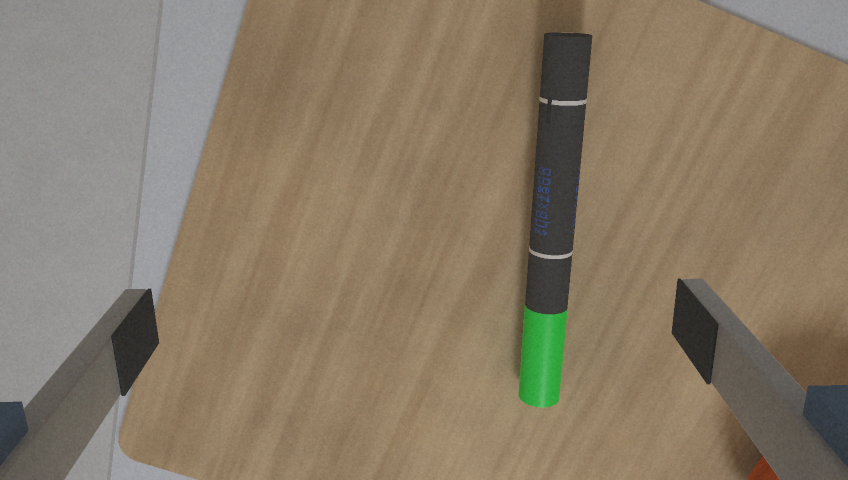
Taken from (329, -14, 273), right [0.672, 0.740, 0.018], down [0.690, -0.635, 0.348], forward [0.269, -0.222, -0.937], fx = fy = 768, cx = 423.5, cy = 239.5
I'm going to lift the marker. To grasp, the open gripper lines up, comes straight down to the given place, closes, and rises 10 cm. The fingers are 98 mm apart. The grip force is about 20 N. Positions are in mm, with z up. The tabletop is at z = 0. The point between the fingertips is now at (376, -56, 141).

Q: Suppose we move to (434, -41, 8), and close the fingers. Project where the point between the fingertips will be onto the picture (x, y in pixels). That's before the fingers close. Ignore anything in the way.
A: (549, 232)

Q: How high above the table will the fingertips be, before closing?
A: 8 mm

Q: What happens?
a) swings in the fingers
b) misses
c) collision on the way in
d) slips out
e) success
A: e
